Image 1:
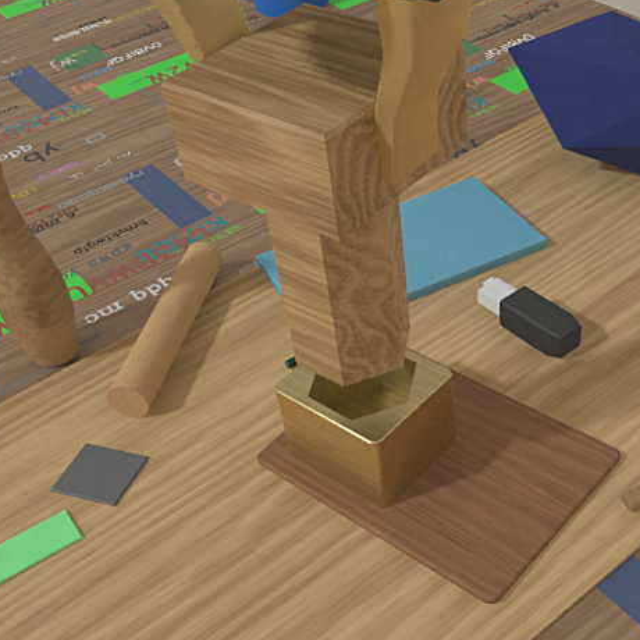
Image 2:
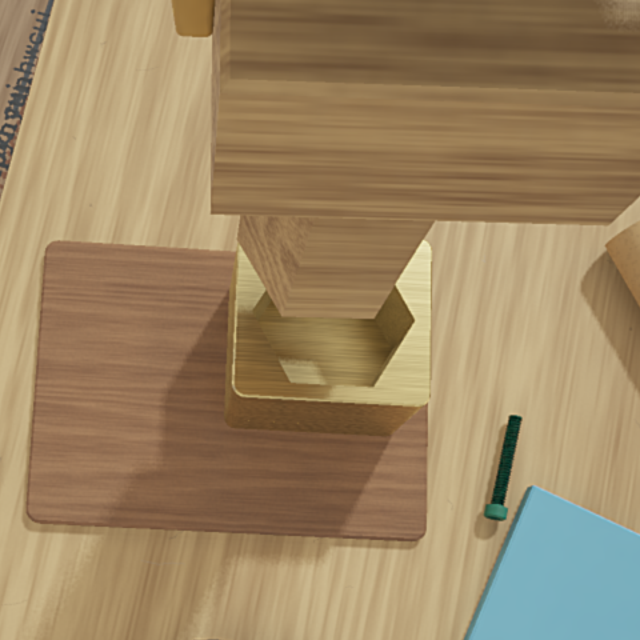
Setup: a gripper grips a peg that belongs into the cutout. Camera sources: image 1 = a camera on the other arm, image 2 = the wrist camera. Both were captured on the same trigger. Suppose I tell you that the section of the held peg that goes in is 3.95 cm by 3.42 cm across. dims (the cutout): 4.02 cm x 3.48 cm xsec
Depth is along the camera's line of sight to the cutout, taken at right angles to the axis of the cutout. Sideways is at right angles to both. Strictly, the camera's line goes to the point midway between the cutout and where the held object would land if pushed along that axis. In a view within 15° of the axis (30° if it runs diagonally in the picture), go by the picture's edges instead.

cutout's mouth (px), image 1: (363, 379)
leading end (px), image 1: (354, 344)
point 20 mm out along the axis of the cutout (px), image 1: (356, 335)
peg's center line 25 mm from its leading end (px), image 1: (345, 282)
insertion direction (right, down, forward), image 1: [0.08, 0.70, 0.71]
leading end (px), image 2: (327, 242)
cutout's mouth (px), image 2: (334, 315)
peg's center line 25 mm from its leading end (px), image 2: (349, 184)
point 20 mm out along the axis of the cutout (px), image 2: (350, 283)
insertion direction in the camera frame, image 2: [-0.05, 0.14, 0.99]
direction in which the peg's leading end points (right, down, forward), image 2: [-0.04, 0.13, 0.99]
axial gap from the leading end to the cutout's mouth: 24.2 mm
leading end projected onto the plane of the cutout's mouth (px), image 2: (309, 285)
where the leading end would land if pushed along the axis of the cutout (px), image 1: (362, 398)
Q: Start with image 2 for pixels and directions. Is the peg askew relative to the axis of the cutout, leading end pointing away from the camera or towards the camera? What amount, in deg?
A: 0°
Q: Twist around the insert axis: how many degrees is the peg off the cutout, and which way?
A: 2°, counterclockwise
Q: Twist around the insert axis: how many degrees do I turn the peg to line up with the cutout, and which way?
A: 2°, clockwise
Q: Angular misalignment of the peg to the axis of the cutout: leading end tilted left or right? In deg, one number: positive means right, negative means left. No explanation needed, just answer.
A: 0
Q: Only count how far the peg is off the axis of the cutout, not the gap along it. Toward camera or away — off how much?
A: 4.5 mm away from the camera.
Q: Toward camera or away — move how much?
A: 4.5 mm toward the camera.
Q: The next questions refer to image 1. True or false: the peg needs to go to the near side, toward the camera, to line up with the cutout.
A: False
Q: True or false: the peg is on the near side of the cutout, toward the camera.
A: True
